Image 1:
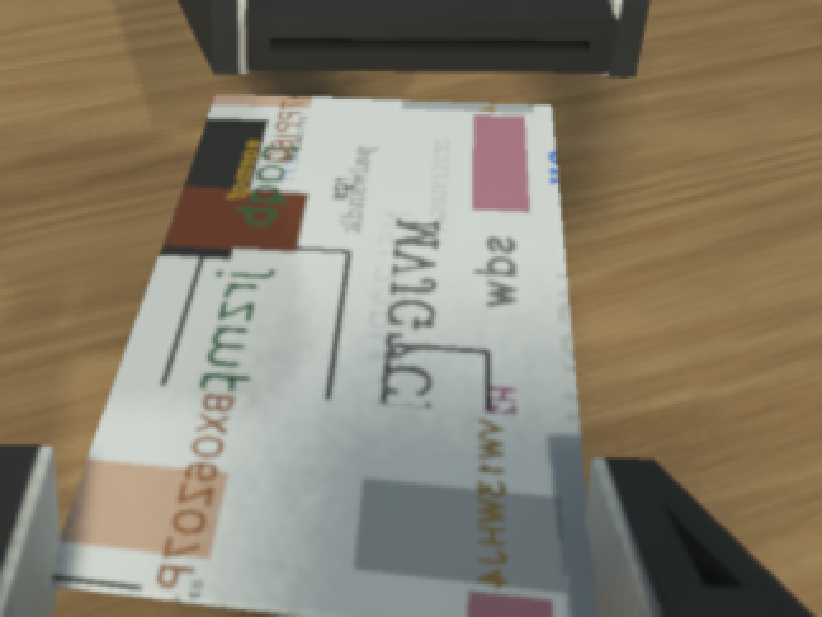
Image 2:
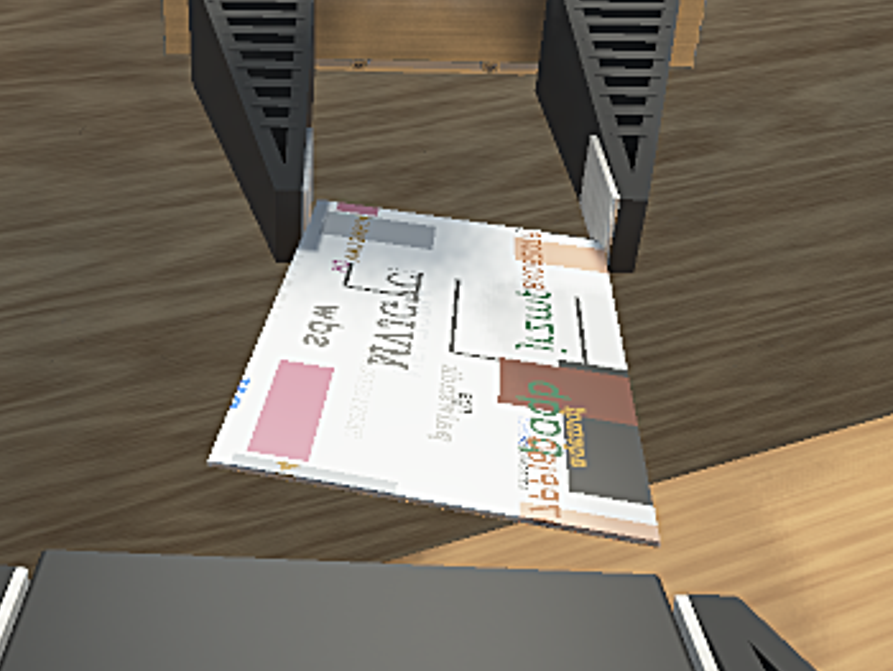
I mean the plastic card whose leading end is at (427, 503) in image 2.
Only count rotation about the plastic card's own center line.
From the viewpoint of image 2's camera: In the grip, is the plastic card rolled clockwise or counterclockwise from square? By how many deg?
Clockwise, 3.9°
